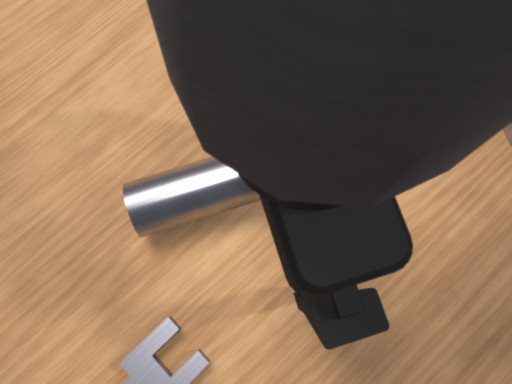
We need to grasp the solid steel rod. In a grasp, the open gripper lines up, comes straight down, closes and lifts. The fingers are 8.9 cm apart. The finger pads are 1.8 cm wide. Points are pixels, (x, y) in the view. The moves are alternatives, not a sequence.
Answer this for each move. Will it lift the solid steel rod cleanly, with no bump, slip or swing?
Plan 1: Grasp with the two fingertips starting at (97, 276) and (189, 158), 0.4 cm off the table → No
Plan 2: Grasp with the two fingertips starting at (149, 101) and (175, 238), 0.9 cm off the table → Yes
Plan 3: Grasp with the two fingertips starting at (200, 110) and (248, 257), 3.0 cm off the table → No
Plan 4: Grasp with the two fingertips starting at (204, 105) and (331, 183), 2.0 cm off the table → No
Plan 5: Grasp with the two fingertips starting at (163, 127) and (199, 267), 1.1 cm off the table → Yes
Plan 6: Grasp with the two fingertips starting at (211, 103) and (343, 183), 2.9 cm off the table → No
